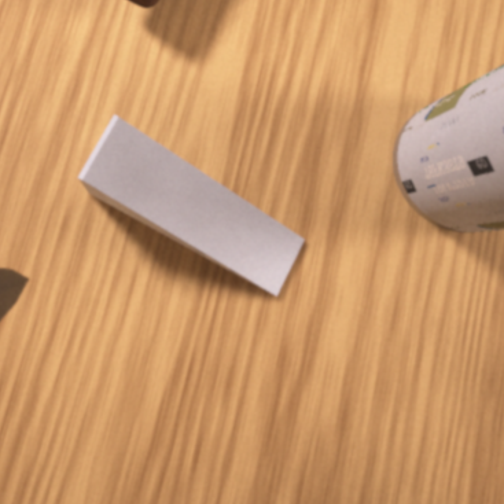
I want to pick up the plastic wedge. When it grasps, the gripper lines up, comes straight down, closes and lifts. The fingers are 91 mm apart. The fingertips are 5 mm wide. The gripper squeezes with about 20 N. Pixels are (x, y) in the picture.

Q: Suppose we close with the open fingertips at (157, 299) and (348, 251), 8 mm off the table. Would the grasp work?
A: No.
